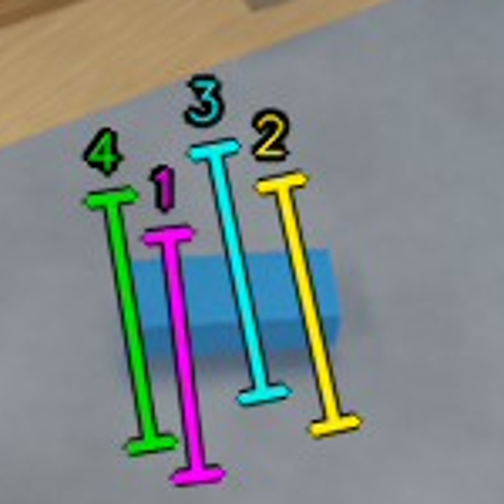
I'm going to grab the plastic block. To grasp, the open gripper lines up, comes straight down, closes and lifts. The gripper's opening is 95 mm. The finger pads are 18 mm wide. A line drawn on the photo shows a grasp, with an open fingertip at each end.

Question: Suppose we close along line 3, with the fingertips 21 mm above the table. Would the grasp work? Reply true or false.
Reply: false
